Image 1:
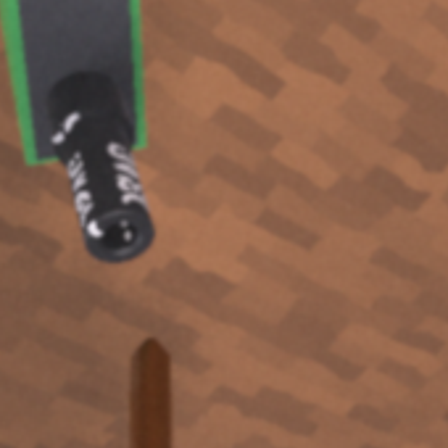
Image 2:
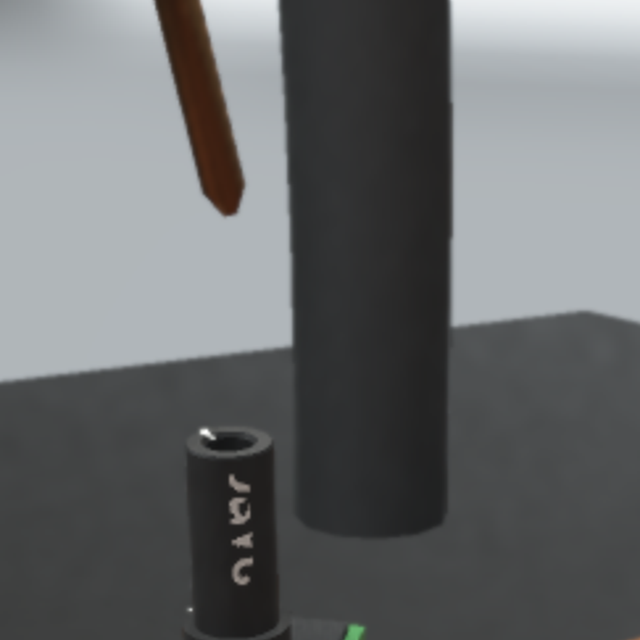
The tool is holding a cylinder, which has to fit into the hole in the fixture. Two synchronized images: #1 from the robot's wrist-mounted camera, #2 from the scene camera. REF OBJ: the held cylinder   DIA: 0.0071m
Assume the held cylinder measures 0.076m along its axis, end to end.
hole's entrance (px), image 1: [120, 238]
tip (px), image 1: [151, 341]
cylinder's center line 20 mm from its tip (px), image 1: [150, 432]
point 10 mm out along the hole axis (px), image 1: [129, 272]
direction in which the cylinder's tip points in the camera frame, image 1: [0.00, -0.49, 0.87]
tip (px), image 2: [230, 214]
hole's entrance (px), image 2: [229, 441]
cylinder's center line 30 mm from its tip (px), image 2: [183, 24]
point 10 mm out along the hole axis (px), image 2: [226, 383]
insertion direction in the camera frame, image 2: [-0.03, 0.91, 0.41]
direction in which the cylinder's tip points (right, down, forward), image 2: [0.18, 0.90, 0.39]
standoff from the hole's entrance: 35.8 mm
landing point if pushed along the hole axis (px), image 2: [238, 424]
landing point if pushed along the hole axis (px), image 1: [115, 210]
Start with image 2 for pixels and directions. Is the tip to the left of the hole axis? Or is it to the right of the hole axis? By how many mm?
right, 1.7 mm
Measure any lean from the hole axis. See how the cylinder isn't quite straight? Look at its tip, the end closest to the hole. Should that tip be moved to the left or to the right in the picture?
Left
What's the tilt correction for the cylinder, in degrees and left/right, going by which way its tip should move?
11.5° left
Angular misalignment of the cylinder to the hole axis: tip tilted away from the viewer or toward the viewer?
toward
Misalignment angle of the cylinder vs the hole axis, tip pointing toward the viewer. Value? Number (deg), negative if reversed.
2.8
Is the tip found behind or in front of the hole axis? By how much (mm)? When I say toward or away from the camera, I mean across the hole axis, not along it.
behind, 7.8 mm
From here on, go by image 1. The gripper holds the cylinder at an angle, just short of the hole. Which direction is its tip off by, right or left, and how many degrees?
Right, 11.8 degrees
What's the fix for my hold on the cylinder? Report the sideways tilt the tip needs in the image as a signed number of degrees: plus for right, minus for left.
-11.8°
